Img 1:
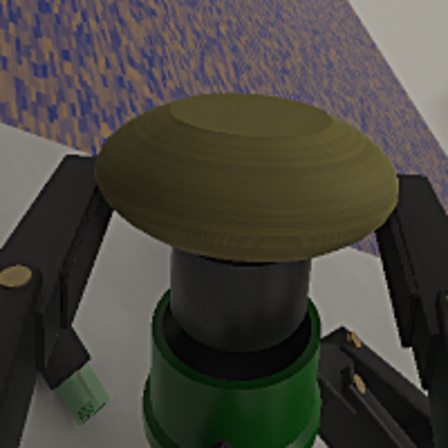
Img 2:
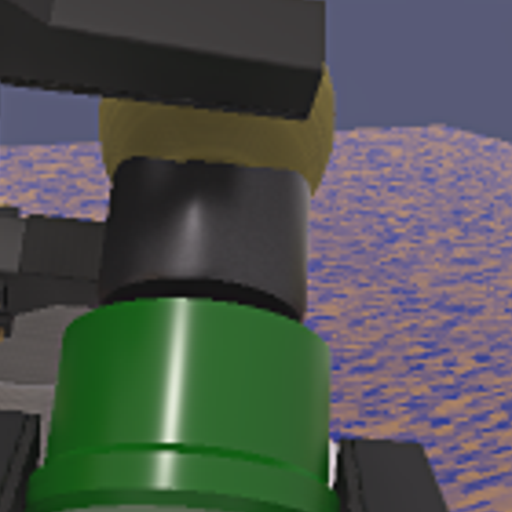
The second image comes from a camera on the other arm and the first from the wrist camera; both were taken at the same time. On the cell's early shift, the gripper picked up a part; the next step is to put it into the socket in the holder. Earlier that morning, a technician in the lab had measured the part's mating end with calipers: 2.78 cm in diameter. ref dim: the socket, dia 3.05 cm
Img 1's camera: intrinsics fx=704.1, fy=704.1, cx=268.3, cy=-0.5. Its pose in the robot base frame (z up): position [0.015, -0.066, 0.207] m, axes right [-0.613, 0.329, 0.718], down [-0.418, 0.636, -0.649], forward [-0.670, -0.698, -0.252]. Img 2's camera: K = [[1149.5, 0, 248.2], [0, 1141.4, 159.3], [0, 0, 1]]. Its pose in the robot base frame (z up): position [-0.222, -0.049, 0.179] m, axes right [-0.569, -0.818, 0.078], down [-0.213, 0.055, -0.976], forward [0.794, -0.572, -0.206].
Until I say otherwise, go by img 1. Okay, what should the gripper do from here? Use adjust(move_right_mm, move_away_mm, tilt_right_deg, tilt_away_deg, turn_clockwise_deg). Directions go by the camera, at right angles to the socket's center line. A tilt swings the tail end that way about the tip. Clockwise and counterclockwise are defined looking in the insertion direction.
adjust(0.0, 0.0, 0, 0, 0)
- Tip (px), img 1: [238, 302]
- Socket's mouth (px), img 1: [237, 320]
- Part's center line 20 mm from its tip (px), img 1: [244, 216]
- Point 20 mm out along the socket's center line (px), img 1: [242, 237]
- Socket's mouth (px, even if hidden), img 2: [197, 352]
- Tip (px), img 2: [200, 319]
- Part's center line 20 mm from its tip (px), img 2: [211, 187]
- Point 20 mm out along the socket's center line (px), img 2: [208, 216]
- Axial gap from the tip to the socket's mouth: 4.6 mm
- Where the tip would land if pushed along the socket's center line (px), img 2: [197, 352]
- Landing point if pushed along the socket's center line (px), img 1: [237, 320]
